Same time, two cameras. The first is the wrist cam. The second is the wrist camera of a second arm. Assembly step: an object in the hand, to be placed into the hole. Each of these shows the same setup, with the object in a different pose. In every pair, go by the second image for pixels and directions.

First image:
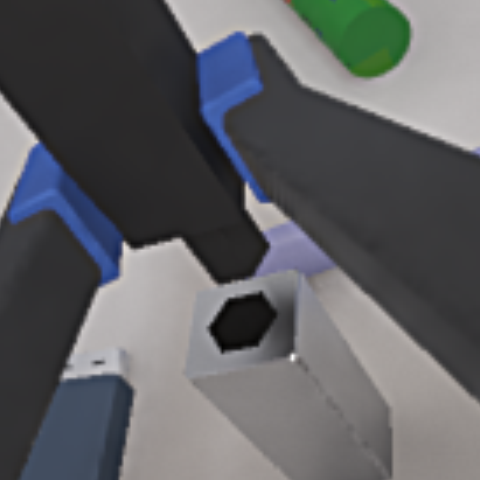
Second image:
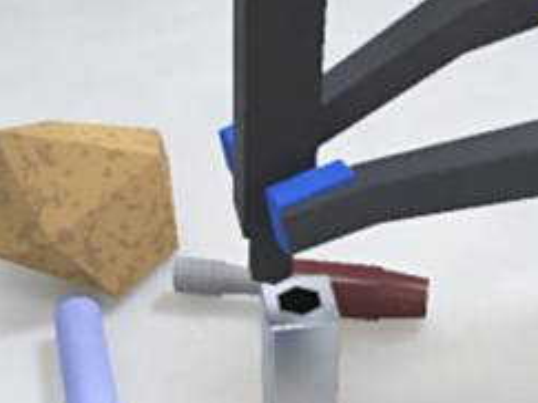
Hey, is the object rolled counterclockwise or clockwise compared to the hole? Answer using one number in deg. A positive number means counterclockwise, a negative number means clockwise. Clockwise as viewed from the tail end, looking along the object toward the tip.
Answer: 2.5
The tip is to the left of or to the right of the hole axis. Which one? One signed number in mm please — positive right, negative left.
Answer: -7
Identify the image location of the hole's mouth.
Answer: (299, 300)

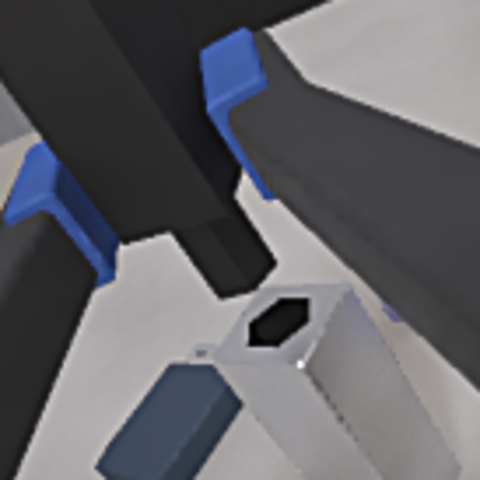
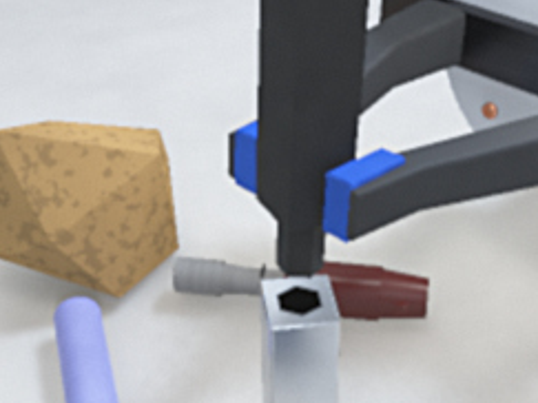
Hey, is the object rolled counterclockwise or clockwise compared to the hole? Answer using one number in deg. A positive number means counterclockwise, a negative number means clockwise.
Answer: 18.4
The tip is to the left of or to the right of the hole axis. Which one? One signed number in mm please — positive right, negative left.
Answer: 0
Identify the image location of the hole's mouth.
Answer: (299, 300)

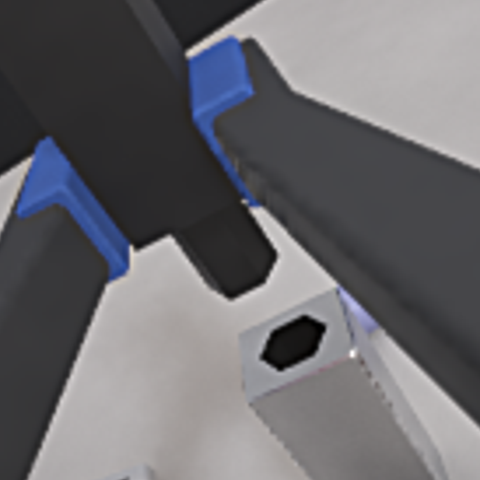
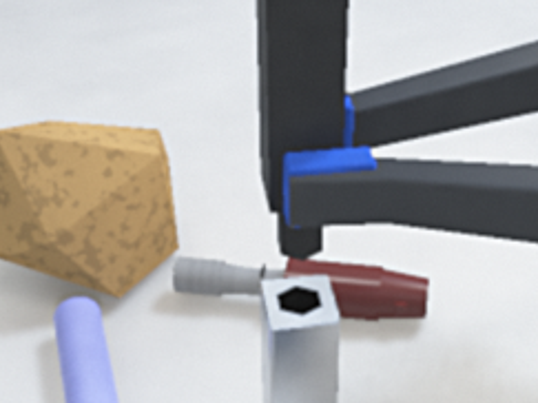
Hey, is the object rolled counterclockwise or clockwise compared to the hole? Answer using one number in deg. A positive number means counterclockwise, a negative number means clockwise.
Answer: 0.0
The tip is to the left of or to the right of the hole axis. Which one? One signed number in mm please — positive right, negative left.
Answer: 0
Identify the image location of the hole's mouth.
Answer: (299, 300)

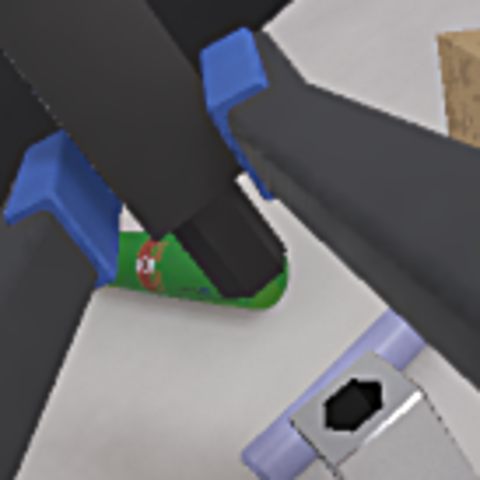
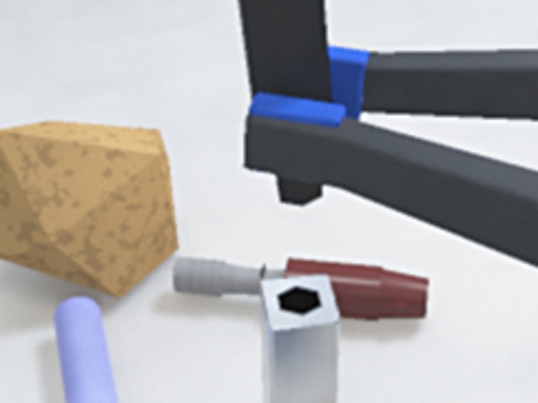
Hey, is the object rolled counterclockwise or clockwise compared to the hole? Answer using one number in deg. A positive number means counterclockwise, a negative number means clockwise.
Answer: -1.1
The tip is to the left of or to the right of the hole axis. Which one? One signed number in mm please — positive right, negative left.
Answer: 0
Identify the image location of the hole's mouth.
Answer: (299, 300)
